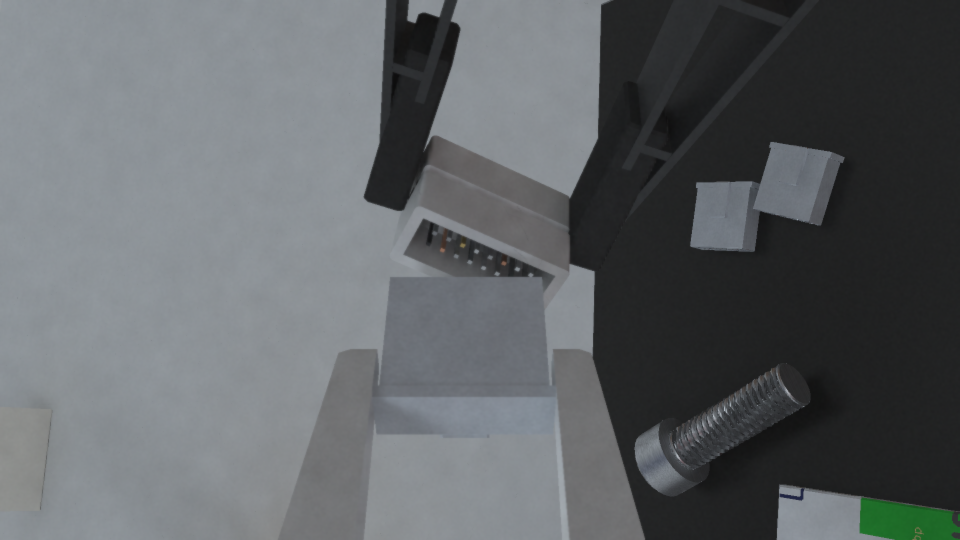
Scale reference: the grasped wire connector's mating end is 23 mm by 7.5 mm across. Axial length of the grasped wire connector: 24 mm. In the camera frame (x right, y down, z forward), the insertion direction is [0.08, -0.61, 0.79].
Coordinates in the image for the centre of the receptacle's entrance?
(479, 265)
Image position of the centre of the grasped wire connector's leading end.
(466, 293)
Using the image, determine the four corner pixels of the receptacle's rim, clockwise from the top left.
(423, 218), (555, 276), (532, 309), (403, 254)
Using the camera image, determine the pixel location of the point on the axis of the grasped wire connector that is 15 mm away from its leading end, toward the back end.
(465, 366)
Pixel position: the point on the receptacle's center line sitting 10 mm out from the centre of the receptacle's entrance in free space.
(474, 304)
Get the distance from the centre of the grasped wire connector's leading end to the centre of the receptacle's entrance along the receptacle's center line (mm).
9 mm
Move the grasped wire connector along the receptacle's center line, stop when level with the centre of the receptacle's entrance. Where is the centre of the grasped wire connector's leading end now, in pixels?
(471, 257)
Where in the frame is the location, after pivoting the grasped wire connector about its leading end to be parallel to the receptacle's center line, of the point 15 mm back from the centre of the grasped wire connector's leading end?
(457, 359)
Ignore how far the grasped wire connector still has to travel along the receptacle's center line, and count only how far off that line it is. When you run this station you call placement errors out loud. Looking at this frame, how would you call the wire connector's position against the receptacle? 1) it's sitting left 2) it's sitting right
1
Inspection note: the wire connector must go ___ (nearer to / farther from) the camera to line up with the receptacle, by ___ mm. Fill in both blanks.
Farther from, 1 mm
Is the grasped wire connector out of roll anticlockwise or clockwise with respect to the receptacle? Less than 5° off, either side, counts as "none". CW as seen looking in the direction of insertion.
Anticlockwise
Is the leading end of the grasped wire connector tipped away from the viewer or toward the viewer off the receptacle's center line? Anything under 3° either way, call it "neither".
Toward
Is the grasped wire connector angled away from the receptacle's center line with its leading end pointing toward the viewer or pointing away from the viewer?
Toward
